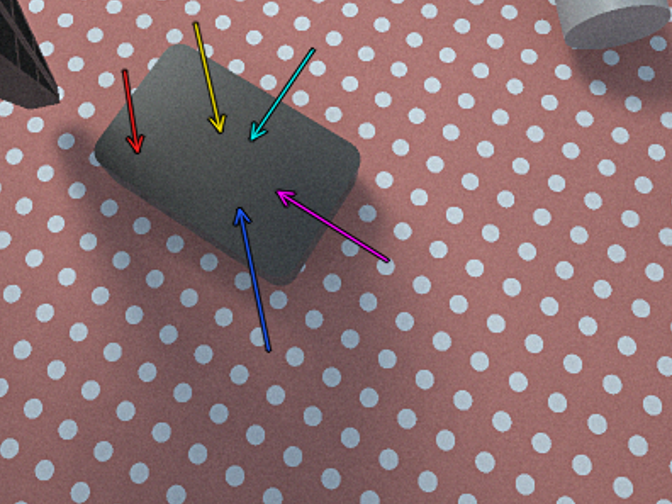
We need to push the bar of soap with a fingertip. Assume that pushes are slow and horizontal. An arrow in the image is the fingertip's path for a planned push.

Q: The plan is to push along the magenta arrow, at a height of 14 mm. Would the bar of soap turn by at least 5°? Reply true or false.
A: false
